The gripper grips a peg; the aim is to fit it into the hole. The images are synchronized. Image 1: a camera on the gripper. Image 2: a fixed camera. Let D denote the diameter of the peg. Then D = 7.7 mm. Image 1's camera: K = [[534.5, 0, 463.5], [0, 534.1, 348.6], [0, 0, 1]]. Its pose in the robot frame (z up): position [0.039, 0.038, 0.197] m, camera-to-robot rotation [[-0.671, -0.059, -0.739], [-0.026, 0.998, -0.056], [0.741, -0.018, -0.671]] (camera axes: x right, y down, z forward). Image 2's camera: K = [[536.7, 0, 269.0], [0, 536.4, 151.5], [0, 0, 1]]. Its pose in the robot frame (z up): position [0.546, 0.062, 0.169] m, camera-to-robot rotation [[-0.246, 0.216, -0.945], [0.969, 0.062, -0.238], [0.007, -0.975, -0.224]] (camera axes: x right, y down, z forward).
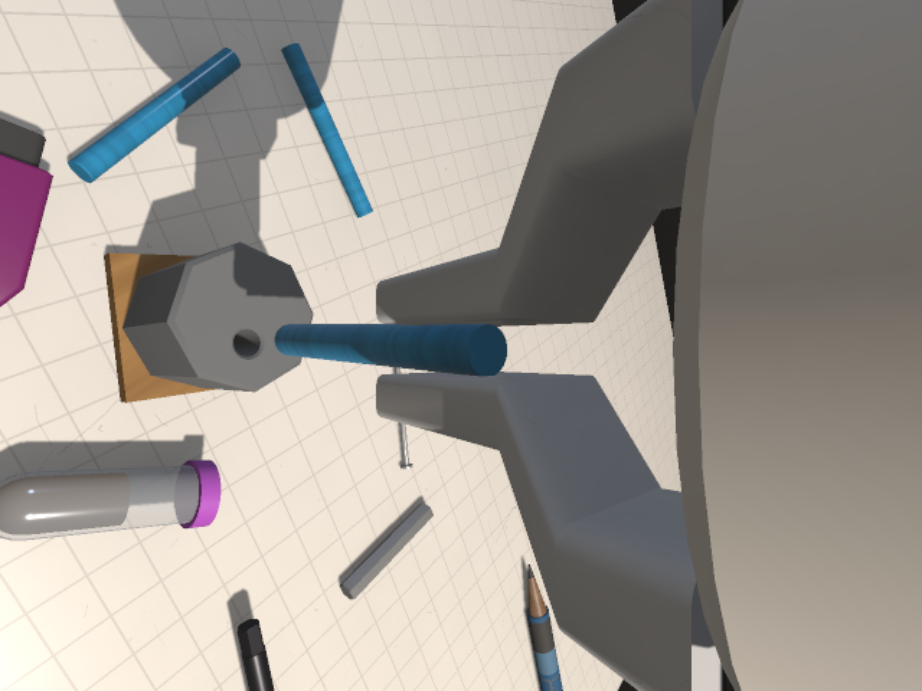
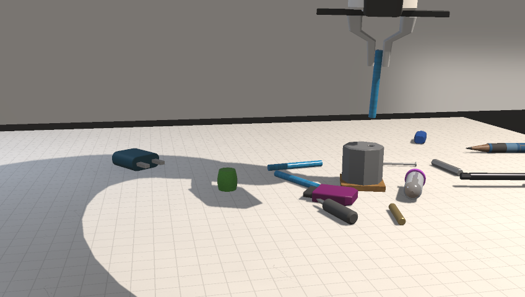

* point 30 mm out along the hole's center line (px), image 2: (371, 118)

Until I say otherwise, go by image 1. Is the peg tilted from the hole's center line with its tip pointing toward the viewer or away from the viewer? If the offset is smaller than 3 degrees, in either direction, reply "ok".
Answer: away

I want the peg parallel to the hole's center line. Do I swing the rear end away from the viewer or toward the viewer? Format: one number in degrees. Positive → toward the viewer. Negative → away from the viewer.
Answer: -7
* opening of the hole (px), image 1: (248, 342)
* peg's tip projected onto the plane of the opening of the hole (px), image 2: (370, 146)
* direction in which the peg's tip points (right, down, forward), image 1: [-0.65, -0.04, 0.76]

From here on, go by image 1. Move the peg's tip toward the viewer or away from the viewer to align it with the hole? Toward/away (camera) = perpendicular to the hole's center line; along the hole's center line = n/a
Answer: away
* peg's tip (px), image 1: (290, 339)

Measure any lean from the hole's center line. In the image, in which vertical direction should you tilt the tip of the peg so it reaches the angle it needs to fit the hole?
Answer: Down

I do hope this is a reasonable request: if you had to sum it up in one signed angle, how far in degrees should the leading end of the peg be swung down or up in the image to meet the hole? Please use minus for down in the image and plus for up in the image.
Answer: -3°
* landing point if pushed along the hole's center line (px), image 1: (230, 343)
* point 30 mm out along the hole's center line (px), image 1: (303, 339)
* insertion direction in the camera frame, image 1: [-0.74, 0.02, 0.67]
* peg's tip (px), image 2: (372, 116)
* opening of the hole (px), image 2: (370, 145)
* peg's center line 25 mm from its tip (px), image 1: (338, 342)
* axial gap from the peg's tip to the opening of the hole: 32.4 mm

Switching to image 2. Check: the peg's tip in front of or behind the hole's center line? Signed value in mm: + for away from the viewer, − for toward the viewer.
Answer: -5.2

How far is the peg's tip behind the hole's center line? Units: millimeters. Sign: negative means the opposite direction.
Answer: -5.2
